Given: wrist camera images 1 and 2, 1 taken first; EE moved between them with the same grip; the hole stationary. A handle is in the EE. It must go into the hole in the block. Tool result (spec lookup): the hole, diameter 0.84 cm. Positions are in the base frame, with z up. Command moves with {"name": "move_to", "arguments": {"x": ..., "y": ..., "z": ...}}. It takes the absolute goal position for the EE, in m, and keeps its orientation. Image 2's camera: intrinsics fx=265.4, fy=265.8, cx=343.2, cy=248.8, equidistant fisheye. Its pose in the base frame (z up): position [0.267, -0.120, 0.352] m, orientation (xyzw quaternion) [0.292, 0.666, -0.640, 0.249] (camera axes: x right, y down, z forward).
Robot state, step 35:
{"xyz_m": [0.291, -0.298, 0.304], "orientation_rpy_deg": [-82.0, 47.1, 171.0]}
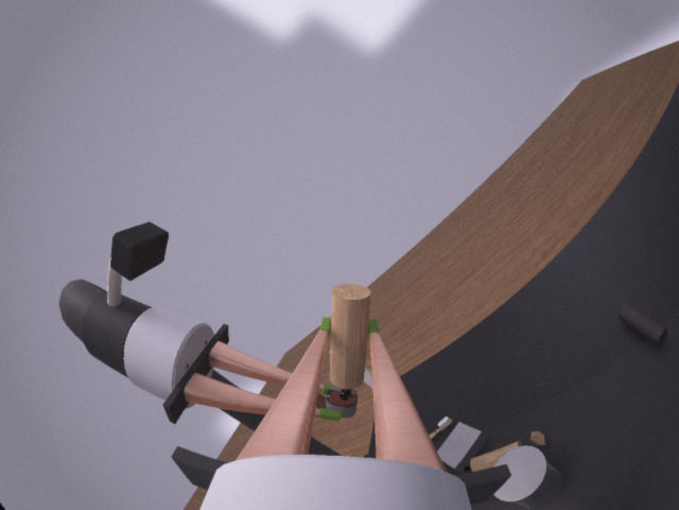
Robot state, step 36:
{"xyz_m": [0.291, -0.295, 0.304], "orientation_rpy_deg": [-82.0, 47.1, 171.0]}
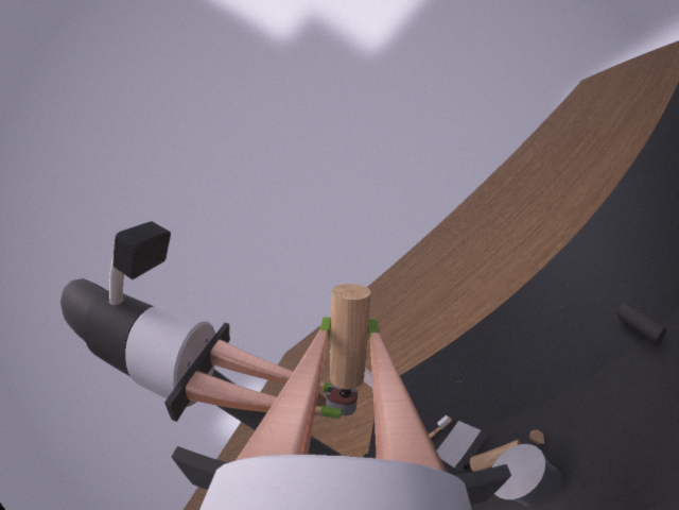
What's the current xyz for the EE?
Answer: [0.291, -0.295, 0.304]
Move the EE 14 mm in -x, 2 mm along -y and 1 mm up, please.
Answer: {"name": "move_to", "arguments": {"x": 0.277, "y": -0.297, "z": 0.305}}
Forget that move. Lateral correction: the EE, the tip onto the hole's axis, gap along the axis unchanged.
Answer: {"name": "move_to", "arguments": {"x": 0.291, "y": -0.295, "z": 0.304}}
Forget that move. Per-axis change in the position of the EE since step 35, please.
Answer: [0.000, 0.003, 0.000]
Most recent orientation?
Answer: [-82.0, 47.1, 171.0]
